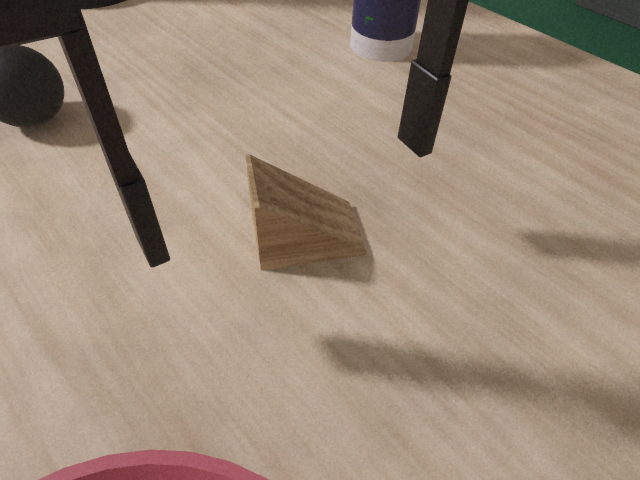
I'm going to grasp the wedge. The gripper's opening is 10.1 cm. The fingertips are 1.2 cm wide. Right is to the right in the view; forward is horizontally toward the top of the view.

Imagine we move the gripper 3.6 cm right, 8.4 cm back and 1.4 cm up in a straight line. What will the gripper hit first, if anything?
Nothing
